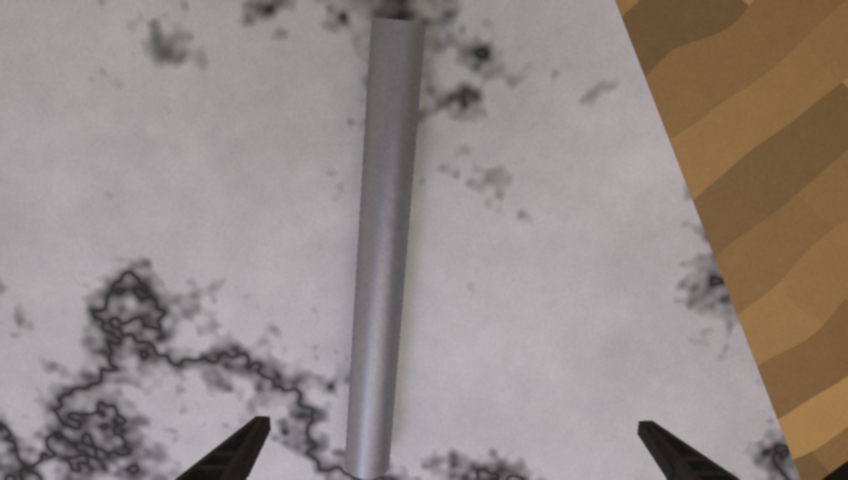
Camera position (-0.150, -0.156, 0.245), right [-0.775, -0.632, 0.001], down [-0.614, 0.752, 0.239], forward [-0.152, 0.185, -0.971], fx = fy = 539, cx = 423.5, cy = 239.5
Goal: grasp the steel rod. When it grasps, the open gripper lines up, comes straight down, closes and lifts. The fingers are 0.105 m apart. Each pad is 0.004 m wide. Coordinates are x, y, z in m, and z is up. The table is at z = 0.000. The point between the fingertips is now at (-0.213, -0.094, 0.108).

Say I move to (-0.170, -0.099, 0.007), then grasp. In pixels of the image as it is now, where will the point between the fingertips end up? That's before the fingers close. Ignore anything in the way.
(378, 237)

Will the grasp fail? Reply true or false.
false

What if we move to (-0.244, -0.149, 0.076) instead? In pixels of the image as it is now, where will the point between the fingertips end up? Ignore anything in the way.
(626, 309)

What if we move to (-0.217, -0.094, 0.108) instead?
(466, 434)

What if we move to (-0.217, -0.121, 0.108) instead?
(530, 367)

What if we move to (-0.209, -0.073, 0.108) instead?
(399, 466)
